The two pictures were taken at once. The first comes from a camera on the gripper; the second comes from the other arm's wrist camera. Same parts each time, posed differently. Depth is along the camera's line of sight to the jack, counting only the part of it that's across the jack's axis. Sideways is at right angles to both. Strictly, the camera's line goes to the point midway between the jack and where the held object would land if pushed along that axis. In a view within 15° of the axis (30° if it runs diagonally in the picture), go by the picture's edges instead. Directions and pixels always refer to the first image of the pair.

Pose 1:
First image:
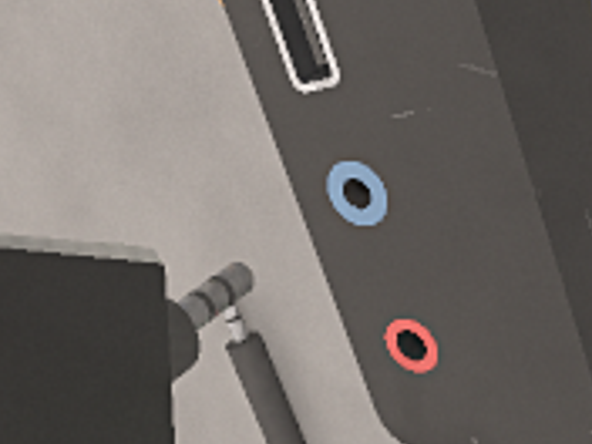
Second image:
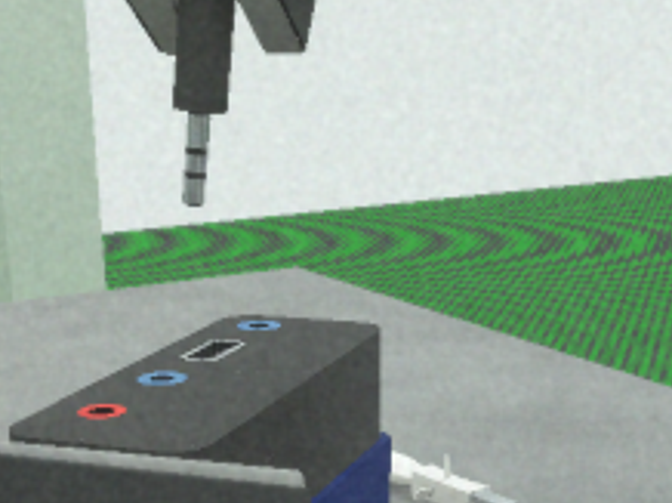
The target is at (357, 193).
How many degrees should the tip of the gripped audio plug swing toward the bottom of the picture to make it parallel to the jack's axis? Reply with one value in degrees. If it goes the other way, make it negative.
-0.5

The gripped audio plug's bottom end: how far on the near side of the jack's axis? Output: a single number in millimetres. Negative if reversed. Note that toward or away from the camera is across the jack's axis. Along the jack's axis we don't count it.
6.4

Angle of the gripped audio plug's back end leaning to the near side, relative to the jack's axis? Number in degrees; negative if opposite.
6.9
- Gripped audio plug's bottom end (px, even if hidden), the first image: (243, 275)
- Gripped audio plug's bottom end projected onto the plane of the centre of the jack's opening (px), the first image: (388, 166)
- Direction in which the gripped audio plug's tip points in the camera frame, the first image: [0.58, -0.46, 0.67]

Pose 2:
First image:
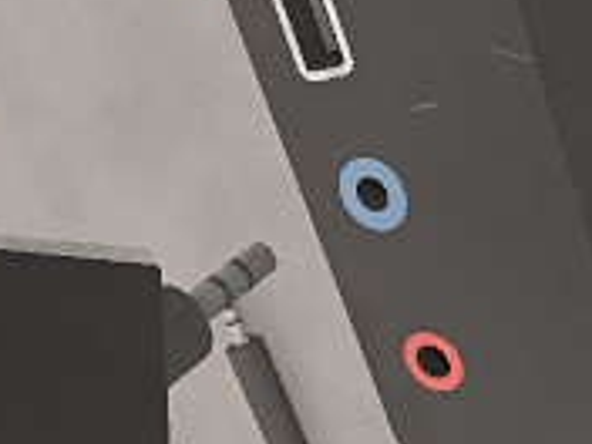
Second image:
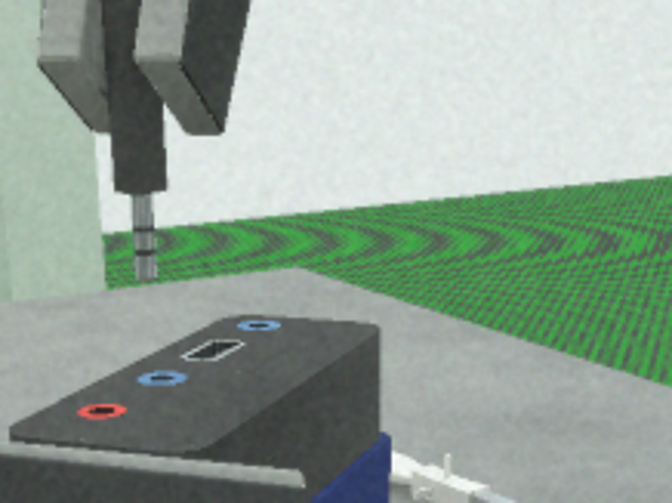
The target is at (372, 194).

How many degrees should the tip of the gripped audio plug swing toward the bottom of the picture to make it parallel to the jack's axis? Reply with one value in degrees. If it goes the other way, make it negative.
0.0

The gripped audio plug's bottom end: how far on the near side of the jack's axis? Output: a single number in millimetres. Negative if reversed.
-1.7

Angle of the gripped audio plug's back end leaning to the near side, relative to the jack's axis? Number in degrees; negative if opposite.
0.0
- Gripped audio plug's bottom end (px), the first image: (265, 255)
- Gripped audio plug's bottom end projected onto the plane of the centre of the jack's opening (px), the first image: (352, 188)
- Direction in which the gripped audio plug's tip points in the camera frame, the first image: [0.63, -0.52, 0.58]

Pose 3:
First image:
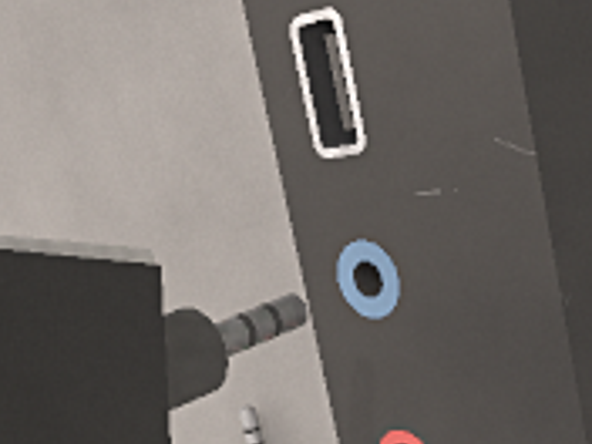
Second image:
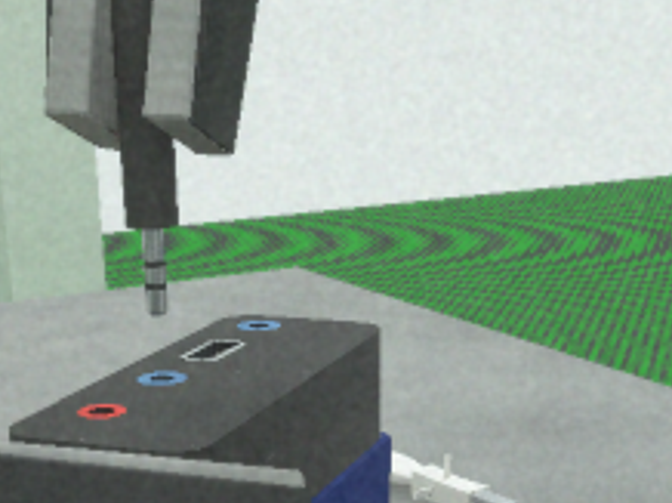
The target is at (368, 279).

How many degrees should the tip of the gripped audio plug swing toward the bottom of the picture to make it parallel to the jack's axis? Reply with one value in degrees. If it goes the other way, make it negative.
0.0

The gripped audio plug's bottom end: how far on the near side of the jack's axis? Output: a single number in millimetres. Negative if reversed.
0.0

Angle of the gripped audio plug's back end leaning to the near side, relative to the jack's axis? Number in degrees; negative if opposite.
-0.2
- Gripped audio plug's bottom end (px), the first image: (298, 308)
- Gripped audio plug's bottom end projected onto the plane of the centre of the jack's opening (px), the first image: (368, 280)
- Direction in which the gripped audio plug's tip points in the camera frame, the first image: [0.74, -0.32, 0.59]

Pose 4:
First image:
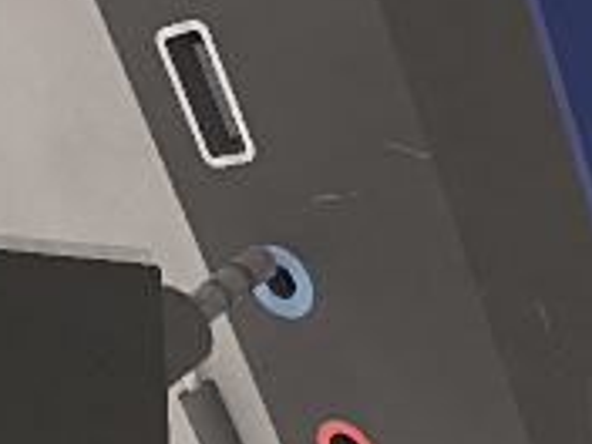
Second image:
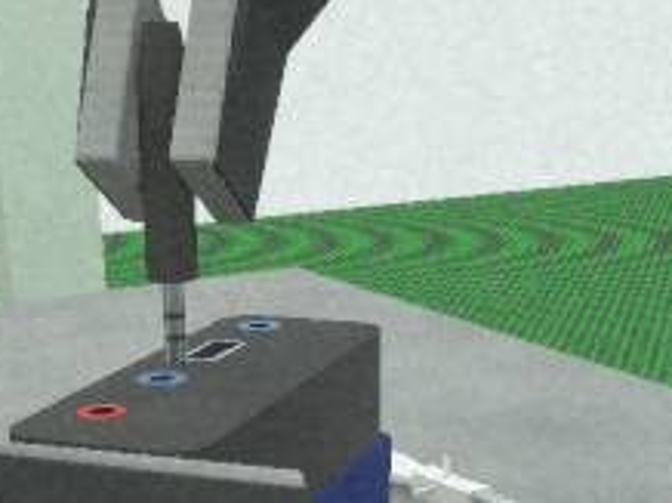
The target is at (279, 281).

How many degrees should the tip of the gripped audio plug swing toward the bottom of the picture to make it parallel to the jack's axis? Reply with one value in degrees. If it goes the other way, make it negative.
-0.5

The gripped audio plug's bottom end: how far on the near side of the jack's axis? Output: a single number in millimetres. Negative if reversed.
2.4

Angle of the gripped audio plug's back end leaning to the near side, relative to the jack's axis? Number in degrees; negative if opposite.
0.4
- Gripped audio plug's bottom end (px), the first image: (266, 258)
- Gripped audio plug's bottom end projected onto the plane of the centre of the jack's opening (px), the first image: (276, 250)
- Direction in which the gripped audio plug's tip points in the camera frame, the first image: [0.64, -0.51, 0.58]

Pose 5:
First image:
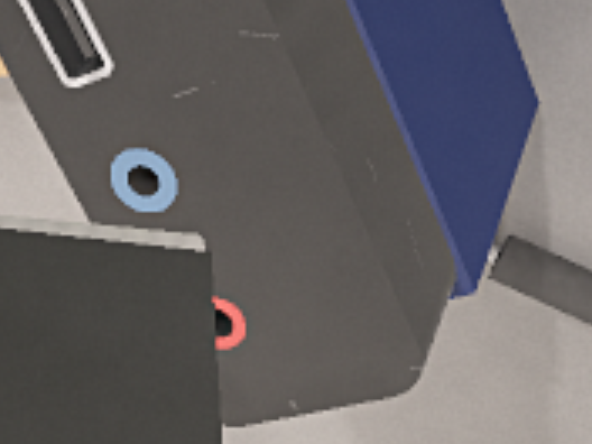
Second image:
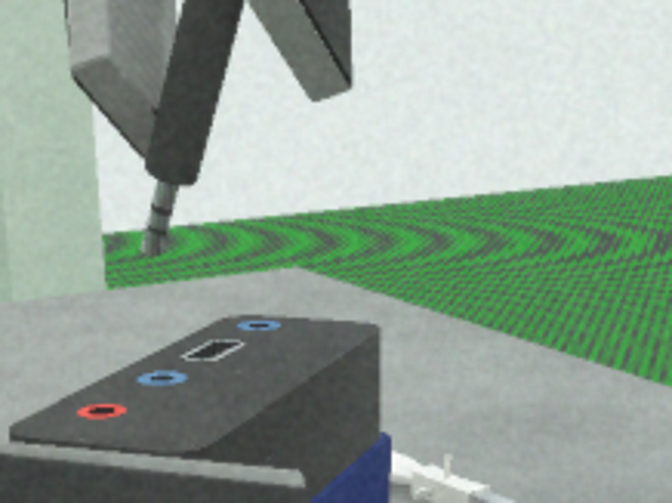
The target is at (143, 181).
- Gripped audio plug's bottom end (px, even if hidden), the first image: (54, 254)
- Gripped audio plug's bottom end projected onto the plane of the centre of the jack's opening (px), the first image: (121, 168)
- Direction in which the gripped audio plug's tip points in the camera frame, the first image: [-0.07, -0.58, 0.81]

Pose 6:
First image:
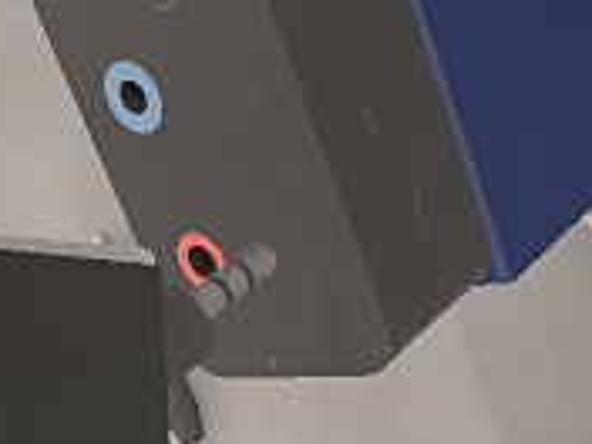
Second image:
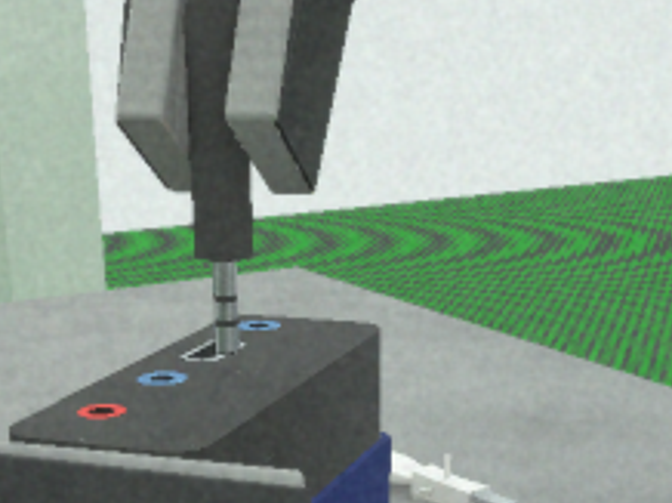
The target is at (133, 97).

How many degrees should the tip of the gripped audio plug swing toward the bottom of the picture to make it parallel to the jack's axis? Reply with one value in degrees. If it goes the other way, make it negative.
0.0

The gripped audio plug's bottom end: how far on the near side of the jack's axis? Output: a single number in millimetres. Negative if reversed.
14.2

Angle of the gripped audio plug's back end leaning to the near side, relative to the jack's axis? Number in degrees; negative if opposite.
0.0
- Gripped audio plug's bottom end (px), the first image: (265, 255)
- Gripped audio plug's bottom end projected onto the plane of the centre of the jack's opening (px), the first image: (319, 214)
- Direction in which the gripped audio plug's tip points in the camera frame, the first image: [0.63, -0.52, 0.58]
